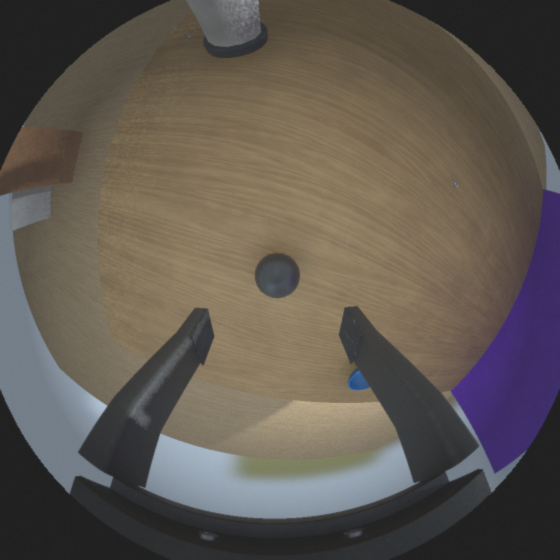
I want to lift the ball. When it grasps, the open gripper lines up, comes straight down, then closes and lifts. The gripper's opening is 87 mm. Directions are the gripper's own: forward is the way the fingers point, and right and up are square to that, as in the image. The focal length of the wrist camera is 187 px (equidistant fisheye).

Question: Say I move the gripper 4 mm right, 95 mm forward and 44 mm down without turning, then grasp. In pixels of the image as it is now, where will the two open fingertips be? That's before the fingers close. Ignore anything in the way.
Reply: (243, 304) and (315, 304)

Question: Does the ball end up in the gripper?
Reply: No

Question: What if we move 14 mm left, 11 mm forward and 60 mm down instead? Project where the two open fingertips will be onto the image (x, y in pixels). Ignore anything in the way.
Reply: (214, 366) and (309, 367)

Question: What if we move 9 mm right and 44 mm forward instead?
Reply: (235, 292) and (335, 291)

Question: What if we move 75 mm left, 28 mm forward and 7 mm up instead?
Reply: (146, 292) and (235, 293)

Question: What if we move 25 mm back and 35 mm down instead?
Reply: (213, 383) and (340, 381)
